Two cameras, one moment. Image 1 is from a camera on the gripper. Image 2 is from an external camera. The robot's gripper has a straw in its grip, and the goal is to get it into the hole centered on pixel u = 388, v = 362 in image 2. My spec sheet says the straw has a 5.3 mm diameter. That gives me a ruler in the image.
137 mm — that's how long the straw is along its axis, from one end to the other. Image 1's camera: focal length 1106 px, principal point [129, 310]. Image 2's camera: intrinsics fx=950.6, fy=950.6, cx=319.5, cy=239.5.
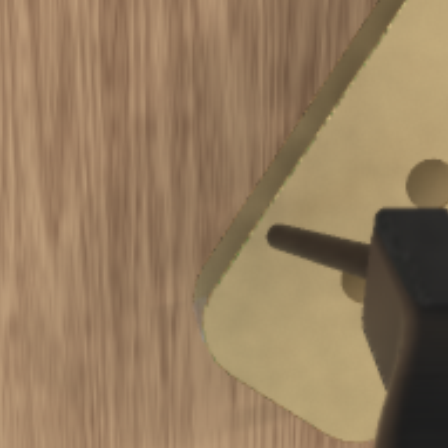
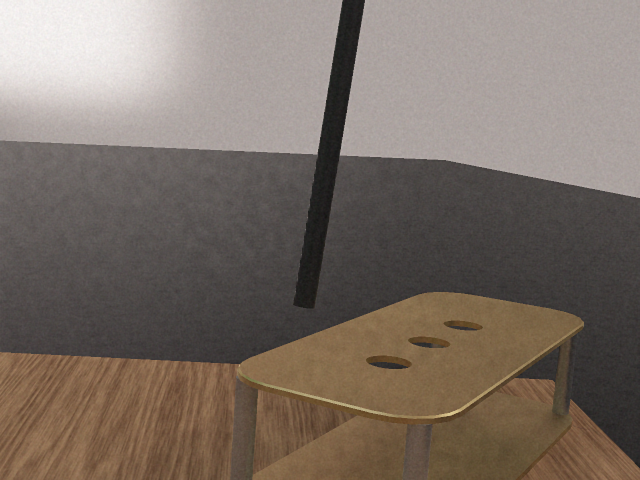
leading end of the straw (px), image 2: [303, 306]

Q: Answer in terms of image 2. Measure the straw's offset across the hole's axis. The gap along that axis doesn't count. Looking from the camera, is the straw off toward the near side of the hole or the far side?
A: Far side

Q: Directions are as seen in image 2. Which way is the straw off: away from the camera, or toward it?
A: away
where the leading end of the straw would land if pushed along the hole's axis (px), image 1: [273, 230]

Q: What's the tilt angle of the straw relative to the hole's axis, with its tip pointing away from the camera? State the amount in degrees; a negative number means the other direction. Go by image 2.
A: -5

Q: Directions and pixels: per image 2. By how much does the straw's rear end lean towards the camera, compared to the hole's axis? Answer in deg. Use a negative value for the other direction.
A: -5
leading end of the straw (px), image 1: [279, 236]

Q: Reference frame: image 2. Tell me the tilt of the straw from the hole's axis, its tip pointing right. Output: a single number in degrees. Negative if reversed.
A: -5
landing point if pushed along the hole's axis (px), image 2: [301, 345]
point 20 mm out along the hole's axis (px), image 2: [396, 278]
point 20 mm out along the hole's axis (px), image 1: [388, 297]
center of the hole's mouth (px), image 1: [366, 279]
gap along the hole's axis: 9.7 mm
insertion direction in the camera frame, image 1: [0.00, -0.21, 0.98]
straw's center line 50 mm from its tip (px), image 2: [337, 99]
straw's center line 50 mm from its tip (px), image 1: [352, 257]
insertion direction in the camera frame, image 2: [-0.07, 0.99, 0.16]

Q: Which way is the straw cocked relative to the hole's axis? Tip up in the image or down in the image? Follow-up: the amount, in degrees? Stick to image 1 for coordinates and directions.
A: down, 4°

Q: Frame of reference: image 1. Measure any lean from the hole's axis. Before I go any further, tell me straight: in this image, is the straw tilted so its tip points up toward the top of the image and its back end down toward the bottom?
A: No
